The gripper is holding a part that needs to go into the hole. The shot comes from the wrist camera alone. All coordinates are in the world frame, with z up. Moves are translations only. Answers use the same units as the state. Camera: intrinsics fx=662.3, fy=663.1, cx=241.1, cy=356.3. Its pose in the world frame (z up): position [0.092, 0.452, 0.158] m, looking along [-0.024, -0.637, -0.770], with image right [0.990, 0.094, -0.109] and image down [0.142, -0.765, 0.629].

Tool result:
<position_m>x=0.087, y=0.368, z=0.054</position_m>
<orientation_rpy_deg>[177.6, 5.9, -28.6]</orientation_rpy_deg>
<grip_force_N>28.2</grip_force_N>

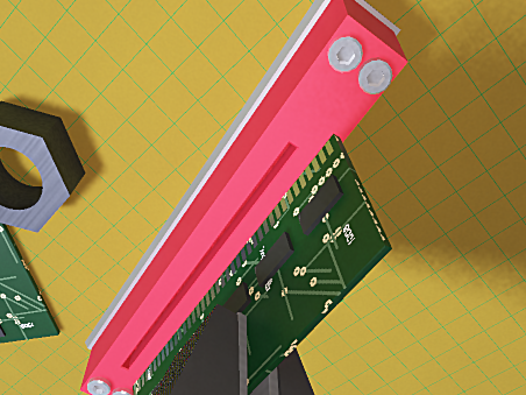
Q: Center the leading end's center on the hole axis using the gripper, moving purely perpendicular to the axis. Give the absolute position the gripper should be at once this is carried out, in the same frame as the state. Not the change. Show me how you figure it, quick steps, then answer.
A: Now at x=0.087, y=0.368, z=0.054
Move by x=-0.006, y=-0.011, z=0.000
x: 0.087 - 0.006 = 0.081
y: 0.368 - 0.011 = 0.357
z: 0.054 + 0.000 = 0.054
Answer: x=0.081, y=0.357, z=0.054

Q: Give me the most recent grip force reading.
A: 28.2 N

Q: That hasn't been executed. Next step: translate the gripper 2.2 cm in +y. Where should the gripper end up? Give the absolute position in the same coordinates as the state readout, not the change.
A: x=0.087, y=0.390, z=0.054
